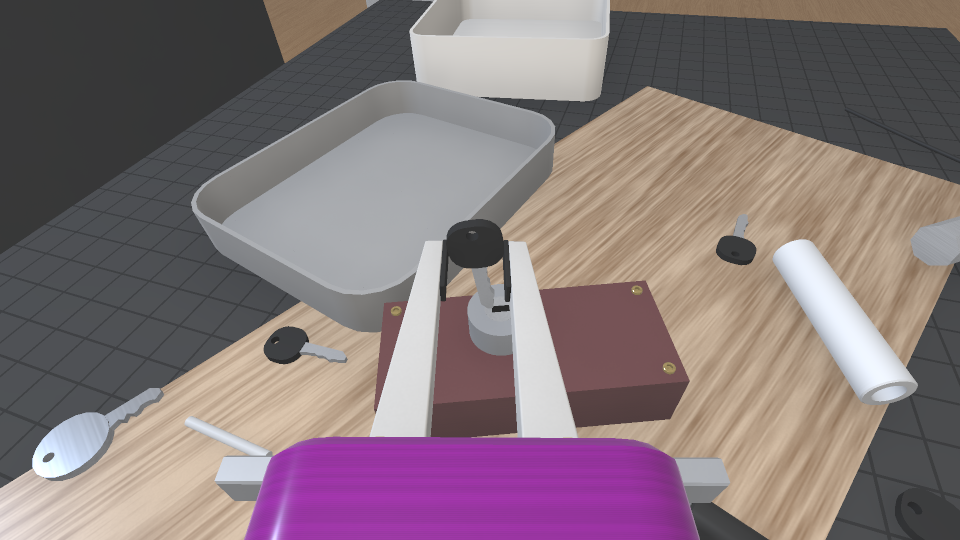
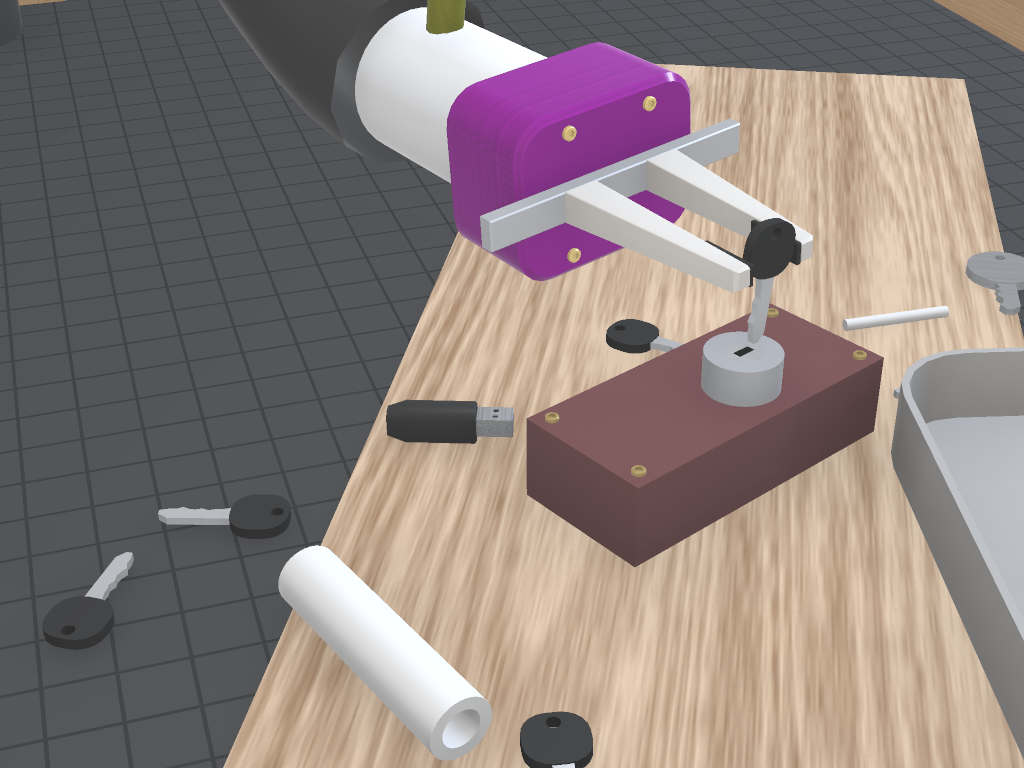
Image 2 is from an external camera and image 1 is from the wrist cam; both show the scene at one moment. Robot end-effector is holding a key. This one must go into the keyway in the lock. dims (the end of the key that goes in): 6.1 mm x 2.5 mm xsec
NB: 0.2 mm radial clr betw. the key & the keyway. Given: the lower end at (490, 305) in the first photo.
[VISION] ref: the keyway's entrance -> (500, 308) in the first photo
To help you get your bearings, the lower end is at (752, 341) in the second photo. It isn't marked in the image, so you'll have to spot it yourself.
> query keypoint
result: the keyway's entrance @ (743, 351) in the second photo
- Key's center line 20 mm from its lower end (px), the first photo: (481, 268)
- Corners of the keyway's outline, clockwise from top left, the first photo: (491, 306), (509, 304), (509, 311), (492, 312)
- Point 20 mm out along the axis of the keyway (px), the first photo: (499, 271)
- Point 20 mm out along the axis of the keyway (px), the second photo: (748, 294)
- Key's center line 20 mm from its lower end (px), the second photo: (763, 282)
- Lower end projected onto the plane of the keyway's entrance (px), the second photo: (752, 347)
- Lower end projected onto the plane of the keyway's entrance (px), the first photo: (490, 309)

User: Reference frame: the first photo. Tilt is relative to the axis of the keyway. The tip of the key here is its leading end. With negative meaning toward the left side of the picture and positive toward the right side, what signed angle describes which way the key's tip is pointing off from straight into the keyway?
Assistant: +7°

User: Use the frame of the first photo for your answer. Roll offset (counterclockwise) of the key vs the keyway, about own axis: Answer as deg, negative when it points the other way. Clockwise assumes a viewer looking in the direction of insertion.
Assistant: -4

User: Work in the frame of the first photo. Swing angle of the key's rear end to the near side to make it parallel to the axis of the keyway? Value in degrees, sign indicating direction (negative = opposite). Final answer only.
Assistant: 0

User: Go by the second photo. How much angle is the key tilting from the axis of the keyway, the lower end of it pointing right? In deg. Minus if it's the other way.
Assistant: -5

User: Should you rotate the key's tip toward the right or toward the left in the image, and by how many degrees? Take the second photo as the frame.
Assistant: Toward the right, 5°

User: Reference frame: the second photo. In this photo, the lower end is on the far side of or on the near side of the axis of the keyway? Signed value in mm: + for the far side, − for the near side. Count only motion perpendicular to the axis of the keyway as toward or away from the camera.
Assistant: 2.8

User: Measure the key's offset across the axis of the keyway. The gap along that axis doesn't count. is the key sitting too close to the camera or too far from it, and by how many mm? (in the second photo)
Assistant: too far from the camera, 2.8 mm
